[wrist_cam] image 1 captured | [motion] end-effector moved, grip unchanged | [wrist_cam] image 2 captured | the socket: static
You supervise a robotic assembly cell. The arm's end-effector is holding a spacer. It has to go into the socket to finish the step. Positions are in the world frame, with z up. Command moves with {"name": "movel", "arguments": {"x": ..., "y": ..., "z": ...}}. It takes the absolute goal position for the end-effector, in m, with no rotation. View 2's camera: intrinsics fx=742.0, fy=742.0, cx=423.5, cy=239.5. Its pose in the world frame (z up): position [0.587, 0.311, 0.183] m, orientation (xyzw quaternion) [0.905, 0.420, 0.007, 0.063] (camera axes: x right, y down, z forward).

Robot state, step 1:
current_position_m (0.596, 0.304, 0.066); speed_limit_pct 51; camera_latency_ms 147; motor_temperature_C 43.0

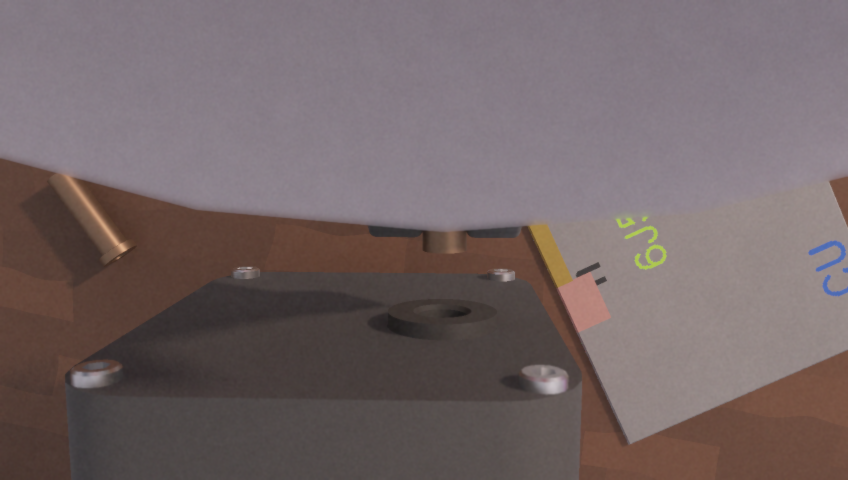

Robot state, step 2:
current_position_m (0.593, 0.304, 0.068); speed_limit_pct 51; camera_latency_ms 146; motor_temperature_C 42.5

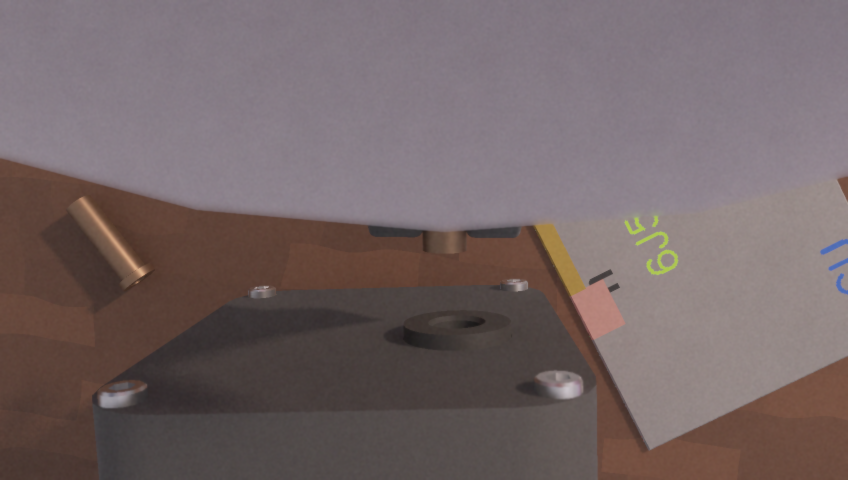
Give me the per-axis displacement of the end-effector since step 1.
(-0.003, 0.000, 0.002)
